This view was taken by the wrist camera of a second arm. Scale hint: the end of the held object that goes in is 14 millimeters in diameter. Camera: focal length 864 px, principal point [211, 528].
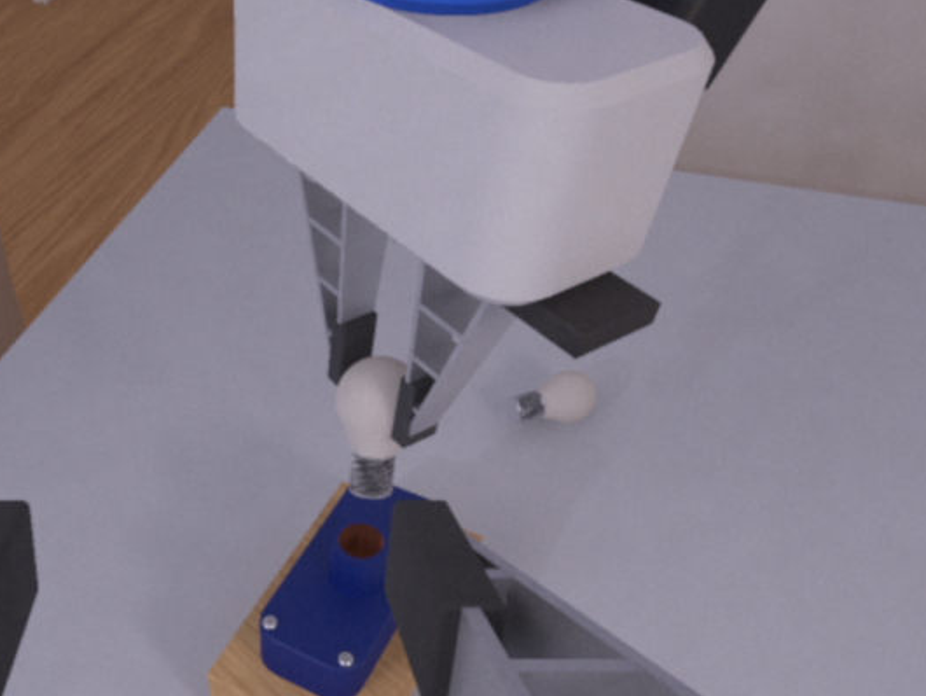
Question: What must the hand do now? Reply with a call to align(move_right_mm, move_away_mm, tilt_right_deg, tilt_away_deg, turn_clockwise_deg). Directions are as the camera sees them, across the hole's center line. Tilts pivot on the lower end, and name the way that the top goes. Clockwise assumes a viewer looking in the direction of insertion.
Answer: align(-0.9, 1.0, 1, -24, 0)
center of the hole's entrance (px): [360, 540]
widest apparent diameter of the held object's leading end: 43 px
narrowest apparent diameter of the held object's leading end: 17 px
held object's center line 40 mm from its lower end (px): [382, 367]
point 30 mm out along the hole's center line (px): [368, 481]
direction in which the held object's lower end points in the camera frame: [-0.01, 0.89, 0.45]
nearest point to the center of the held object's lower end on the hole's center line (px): [367, 488]
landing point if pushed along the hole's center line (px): [363, 543]
